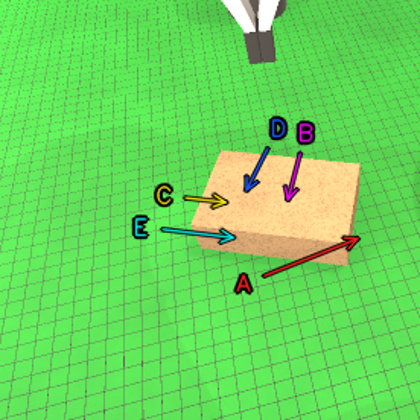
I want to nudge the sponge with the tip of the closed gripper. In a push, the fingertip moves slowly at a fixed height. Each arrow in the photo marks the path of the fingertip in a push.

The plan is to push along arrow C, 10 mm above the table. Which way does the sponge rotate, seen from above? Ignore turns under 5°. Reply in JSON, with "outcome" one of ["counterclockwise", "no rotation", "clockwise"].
{"outcome": "no rotation"}
